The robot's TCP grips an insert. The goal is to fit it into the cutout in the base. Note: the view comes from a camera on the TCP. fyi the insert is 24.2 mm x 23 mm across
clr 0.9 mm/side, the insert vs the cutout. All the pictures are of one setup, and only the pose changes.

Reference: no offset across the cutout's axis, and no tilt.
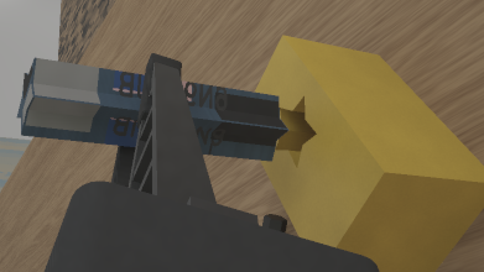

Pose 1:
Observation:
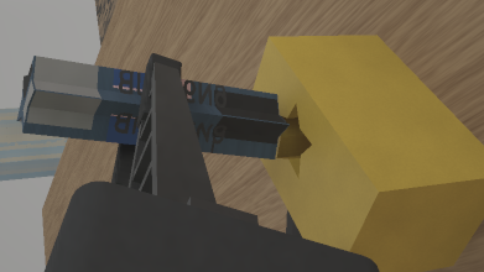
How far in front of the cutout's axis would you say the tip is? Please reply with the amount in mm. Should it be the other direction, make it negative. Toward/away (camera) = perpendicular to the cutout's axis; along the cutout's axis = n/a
-5.2
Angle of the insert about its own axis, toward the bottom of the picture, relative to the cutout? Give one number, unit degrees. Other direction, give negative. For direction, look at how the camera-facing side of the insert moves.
-9.6
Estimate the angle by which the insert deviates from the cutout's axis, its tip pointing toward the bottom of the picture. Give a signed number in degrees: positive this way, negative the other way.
9.9

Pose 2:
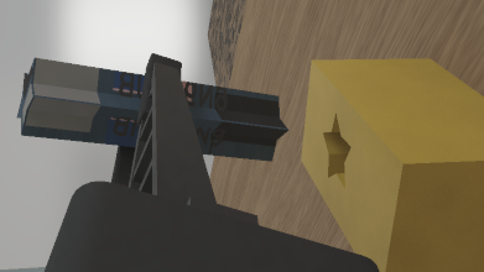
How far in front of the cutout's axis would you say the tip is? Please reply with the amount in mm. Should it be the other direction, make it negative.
-8.2
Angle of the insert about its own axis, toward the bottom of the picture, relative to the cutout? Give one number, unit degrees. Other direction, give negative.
11.6
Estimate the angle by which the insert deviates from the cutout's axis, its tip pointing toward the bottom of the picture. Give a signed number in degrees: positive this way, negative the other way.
7.4

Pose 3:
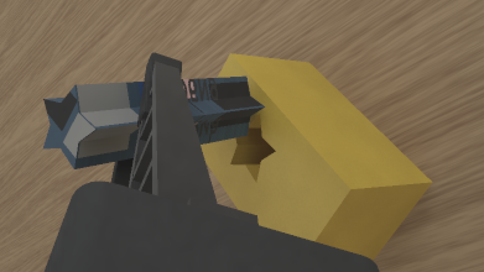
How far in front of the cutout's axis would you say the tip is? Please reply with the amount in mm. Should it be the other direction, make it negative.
-2.0
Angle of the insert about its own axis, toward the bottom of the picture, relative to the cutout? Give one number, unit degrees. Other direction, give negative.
0.0
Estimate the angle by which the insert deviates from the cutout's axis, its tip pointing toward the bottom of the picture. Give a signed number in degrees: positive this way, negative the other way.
-5.8

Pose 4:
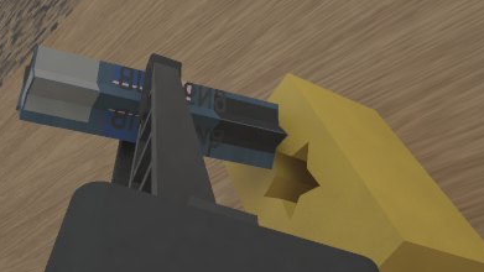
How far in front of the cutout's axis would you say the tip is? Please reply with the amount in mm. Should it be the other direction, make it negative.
-14.8
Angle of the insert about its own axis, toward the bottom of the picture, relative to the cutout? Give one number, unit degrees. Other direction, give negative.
-8.0
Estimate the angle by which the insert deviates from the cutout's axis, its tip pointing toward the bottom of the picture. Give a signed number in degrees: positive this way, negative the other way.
-5.8
